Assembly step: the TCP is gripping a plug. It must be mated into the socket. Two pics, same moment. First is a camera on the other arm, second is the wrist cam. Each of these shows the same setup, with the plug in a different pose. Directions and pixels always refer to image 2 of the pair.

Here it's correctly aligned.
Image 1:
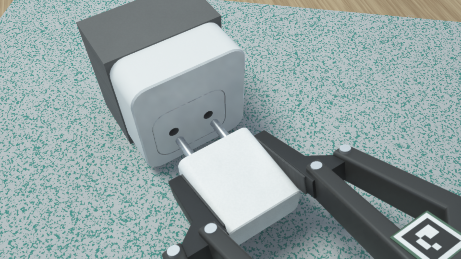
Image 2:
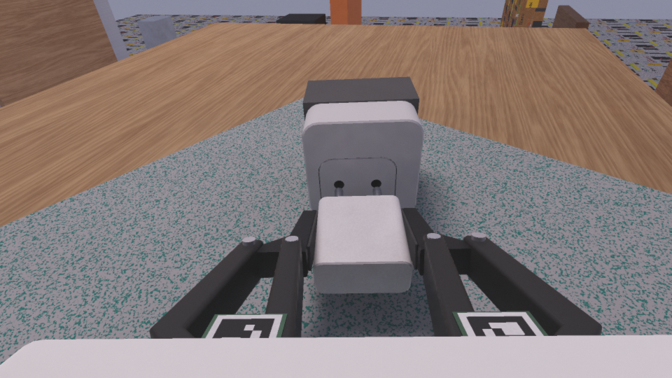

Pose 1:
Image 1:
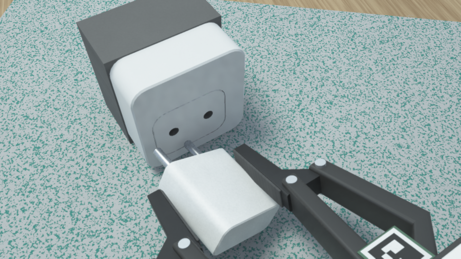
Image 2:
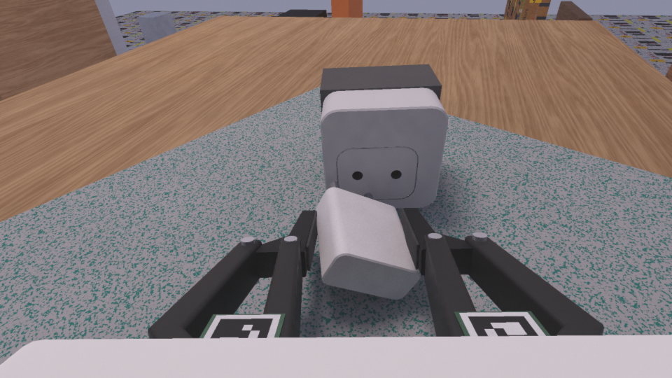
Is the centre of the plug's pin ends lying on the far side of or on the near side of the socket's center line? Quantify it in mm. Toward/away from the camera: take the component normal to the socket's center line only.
Far side, 6.2 mm
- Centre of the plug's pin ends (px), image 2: (351, 190)
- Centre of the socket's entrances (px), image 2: (376, 175)
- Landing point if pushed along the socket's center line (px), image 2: (351, 187)

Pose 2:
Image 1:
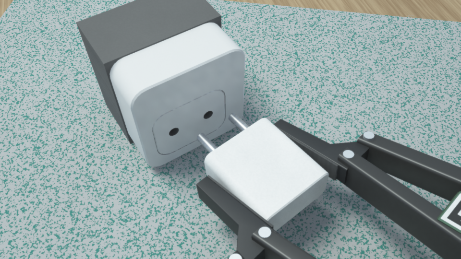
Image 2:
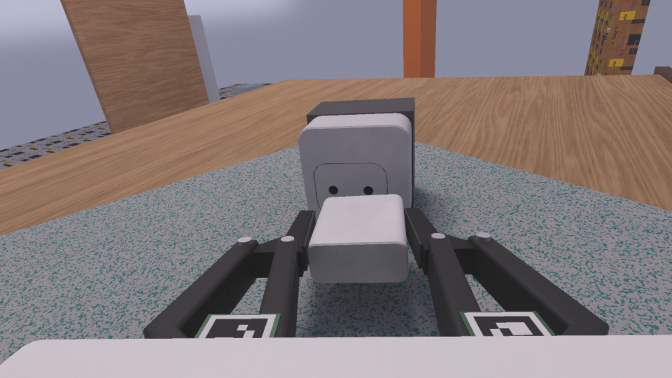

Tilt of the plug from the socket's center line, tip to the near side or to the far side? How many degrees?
Far side, 4 deg

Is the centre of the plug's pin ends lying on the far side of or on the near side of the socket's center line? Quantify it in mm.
Near side, 3.3 mm
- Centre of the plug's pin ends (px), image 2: (365, 197)
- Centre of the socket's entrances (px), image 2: (350, 190)
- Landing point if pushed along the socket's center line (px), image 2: (367, 190)

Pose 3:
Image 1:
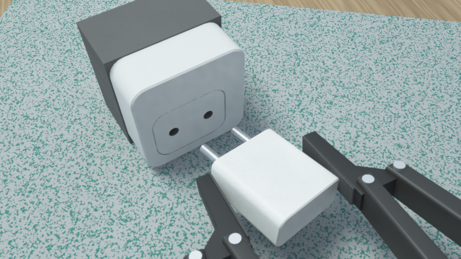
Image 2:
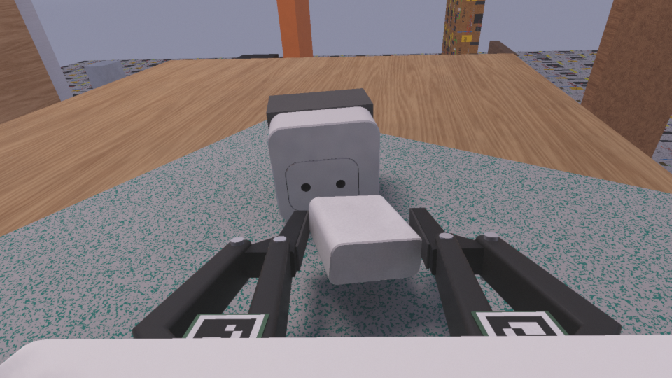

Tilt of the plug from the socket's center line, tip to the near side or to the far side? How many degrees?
Far side, 5 deg
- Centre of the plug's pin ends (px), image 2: (337, 198)
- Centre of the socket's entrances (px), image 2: (323, 185)
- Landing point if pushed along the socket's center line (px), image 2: (334, 184)

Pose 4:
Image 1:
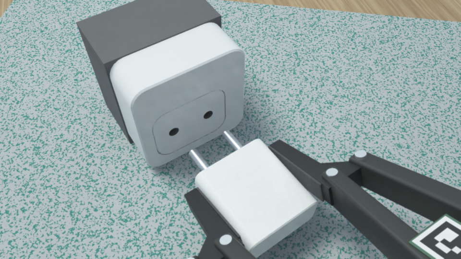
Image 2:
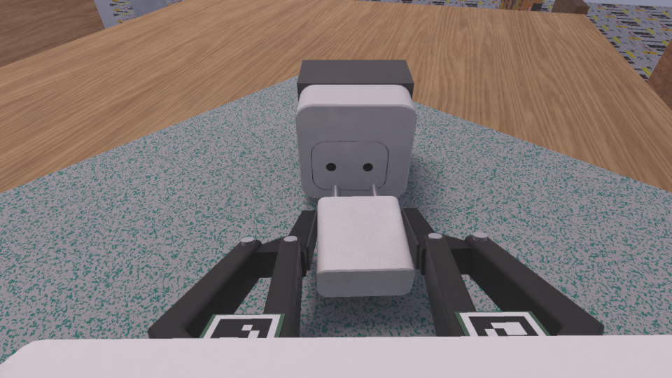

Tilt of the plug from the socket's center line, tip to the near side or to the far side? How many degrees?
Near side, 2 deg

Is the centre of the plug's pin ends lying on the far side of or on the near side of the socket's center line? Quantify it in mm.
Far side, 3.8 mm
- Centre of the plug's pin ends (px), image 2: (354, 187)
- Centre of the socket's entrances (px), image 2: (349, 167)
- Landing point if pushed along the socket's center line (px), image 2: (354, 173)
